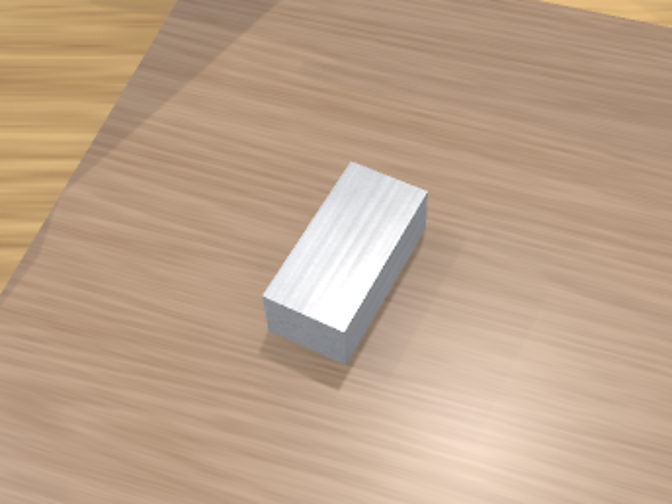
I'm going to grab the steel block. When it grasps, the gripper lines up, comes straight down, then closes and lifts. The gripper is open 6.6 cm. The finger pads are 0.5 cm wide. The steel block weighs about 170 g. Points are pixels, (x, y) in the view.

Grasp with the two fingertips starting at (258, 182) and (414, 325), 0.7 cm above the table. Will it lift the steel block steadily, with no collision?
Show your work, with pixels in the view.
Way in: clear.
The fingers overlap it by 1.1 cm from their tips.
Width at the pads: 2.6 cm
Once gripped, the pads press on it about 15° from head-on.
Weight: about 170 g
Center of mass: (348, 260), 0.0 cm horizontally from the middle of where it's gripped
The pads can hold that.
Answer: Yes.
